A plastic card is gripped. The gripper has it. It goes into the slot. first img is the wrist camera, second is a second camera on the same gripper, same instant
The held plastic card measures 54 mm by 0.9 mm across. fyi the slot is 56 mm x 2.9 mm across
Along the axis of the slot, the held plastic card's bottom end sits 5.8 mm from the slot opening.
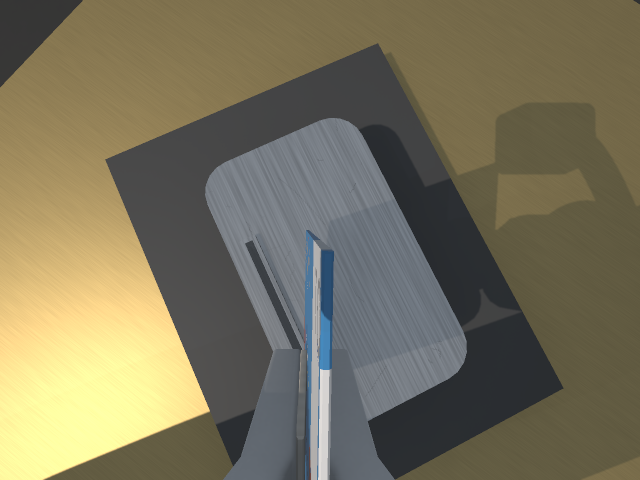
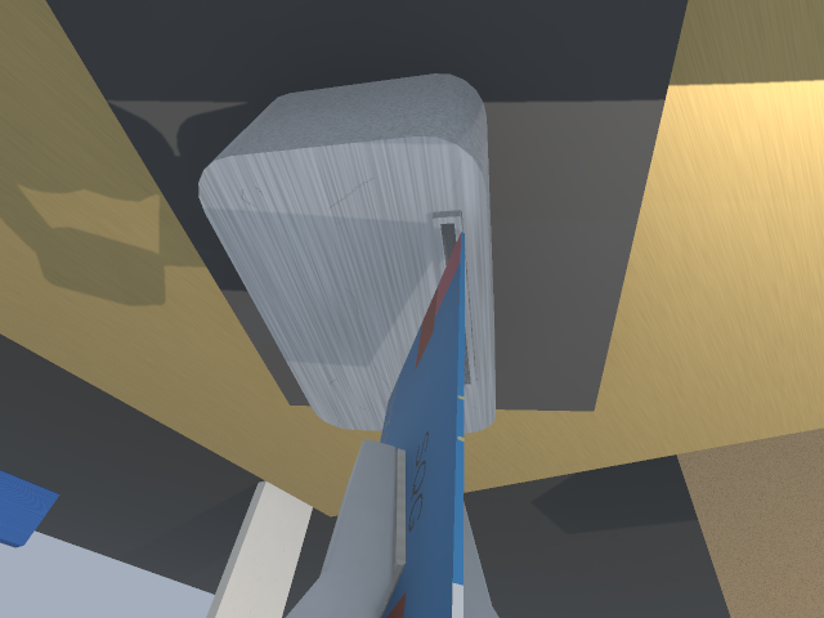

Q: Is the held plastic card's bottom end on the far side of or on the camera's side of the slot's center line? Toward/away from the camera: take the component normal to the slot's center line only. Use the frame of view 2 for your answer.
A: Camera's side
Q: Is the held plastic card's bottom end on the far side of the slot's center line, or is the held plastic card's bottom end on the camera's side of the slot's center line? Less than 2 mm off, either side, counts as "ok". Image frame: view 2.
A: ok
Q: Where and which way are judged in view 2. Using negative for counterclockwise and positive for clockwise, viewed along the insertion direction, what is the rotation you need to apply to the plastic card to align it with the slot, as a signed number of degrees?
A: -26°
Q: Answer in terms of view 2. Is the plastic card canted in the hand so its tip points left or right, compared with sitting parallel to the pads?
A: Right
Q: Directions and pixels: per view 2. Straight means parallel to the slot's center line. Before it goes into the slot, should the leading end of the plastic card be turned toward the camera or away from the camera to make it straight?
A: toward
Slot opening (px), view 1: (281, 313)
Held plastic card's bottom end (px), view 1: (306, 310)
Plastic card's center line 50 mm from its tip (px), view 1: (310, 380)
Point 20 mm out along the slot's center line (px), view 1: (275, 319)
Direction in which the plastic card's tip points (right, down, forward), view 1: [-0.06, -0.05, 1.00]
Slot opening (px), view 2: (458, 317)
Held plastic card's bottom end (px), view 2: (421, 328)
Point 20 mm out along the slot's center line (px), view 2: (453, 381)
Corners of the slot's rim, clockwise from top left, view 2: (440, 224), (454, 223), (471, 384), (461, 384)
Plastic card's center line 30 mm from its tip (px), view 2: (407, 422)
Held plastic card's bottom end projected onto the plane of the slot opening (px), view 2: (423, 311)
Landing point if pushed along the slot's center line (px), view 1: (306, 309)
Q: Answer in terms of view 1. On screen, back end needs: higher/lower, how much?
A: Higher, 10°
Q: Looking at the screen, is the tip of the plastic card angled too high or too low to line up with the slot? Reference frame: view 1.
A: Too high
